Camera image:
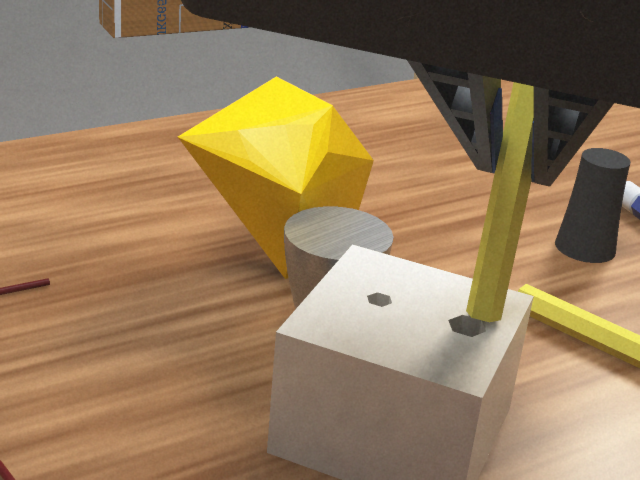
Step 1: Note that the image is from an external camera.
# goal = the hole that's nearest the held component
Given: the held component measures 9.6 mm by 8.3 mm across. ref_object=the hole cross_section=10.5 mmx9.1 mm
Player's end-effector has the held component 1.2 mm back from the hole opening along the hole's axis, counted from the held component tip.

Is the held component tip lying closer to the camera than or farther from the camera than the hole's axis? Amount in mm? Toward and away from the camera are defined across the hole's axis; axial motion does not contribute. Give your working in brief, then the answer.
Tip at (483, 315), hole at (467, 325)
Gap along the axis ≈ 1.2 mm
Pushed straight in, it lands at (482, 319)
Its miss has a component of 9.2 px farther from the camera
Scale that way ≈ 2.02 px/mm
Offset = 9.2 / 2.02 = 4.6 mm
So: 4.6 mm farther

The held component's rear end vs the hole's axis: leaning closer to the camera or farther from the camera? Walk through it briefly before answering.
If it were straight, the held component would be seen about 58° from end-on
It's seen about 72° from end-on
Its rear end leans 72 - 58 = 14° farther from the camera, so its tip points closer to the camera
So: Farther

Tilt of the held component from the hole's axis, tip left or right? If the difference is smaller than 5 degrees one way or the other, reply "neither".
neither
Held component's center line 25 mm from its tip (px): (502, 226)
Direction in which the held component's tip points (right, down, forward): [-0.16, 0.95, 0.27]
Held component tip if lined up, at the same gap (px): (467, 322)
